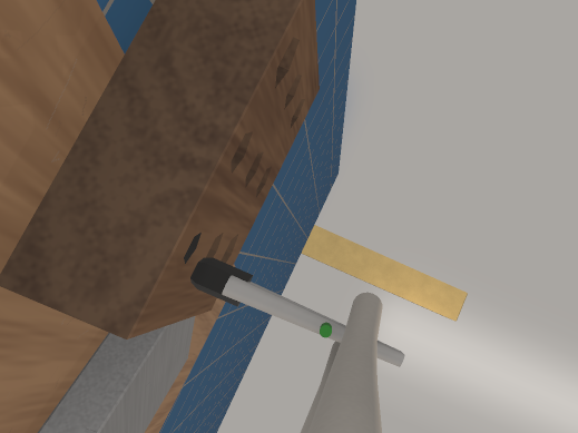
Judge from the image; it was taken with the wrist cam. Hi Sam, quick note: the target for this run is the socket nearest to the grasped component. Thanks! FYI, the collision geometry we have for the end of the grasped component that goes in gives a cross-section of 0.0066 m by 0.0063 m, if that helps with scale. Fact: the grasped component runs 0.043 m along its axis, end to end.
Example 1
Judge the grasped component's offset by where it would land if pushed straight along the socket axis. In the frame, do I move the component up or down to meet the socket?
up

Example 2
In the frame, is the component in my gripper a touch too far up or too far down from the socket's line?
down

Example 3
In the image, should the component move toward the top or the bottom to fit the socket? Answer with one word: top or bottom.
top
